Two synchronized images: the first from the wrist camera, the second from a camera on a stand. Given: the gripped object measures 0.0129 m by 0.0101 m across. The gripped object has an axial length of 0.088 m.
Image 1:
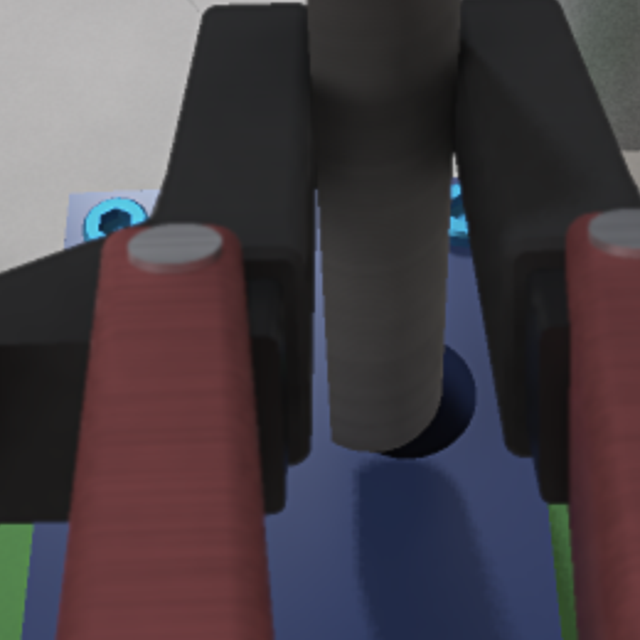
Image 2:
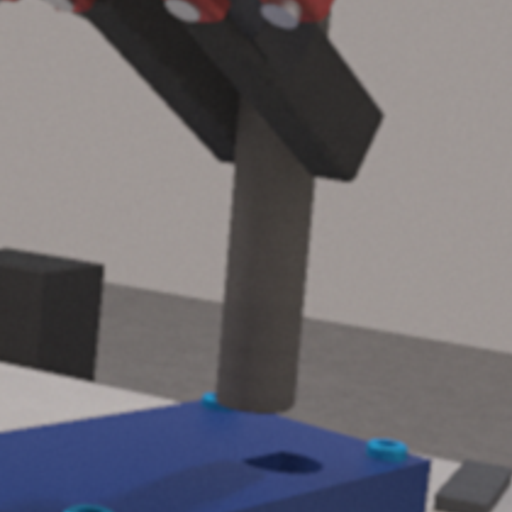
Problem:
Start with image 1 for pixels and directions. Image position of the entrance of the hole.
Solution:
(407, 394)

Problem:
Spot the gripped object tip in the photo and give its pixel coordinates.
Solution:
(370, 387)

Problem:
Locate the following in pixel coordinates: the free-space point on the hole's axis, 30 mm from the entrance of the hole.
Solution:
(401, 212)

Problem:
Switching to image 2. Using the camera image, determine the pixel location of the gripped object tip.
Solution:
(254, 402)

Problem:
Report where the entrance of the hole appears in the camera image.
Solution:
(281, 461)

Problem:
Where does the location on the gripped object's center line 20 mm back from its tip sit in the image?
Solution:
(264, 278)

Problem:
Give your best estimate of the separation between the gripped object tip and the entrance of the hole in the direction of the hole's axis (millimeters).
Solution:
9.2

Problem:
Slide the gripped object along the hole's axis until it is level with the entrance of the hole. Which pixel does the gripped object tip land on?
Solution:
(247, 460)

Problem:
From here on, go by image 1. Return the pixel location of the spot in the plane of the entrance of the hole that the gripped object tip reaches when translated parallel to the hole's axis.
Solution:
(373, 437)

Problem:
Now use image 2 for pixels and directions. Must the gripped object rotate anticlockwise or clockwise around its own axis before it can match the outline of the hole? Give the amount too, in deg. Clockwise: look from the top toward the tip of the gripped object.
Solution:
0°

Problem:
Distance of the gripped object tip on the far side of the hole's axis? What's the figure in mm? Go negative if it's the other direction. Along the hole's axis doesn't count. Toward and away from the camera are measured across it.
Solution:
-1.6

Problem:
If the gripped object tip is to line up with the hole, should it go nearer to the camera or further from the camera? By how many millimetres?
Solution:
1.6 mm further

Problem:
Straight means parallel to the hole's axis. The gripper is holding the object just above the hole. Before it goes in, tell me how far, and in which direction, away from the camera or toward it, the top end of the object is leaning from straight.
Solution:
3 degrees, toward the camera

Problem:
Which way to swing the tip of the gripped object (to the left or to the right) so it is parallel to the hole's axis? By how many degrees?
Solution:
1° left
